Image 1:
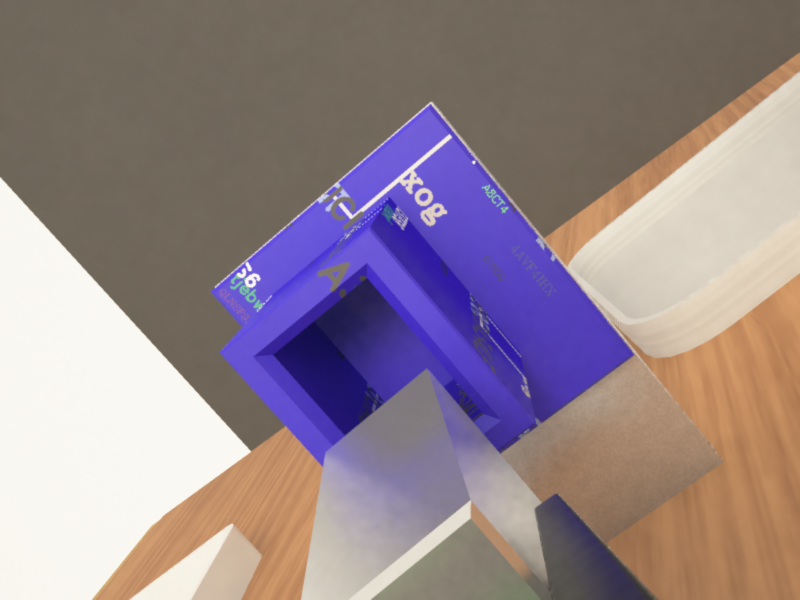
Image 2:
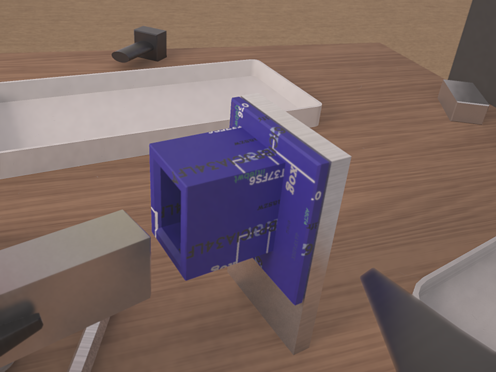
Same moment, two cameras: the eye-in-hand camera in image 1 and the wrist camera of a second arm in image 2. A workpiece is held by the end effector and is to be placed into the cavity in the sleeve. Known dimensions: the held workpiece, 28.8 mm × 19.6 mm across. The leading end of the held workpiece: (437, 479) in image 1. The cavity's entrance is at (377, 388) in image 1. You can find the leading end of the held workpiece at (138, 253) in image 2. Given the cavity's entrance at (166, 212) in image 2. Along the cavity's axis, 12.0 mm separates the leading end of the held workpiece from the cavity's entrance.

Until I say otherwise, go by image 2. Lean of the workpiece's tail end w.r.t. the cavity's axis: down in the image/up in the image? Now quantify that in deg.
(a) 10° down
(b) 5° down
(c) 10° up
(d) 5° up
b
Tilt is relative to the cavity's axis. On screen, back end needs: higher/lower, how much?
Higher, 5°
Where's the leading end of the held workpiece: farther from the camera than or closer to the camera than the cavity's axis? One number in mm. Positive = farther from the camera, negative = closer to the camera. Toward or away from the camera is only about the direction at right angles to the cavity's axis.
8.2
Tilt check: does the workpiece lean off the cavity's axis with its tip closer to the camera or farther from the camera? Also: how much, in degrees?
Farther, 8°
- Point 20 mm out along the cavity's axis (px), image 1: (364, 436)
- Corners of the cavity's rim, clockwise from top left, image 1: (270, 358), (365, 280), (484, 418), (388, 490)
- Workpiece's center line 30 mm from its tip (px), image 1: (457, 563)
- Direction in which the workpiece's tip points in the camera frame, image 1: [-0.04, -0.12, 0.99]
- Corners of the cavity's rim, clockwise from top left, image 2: (155, 165), (178, 193), (178, 259), (156, 228)
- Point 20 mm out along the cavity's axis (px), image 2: (113, 226)
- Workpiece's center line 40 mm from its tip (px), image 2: (29, 296)
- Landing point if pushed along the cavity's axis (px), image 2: (168, 244)
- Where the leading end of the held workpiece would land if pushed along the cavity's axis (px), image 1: (439, 447)
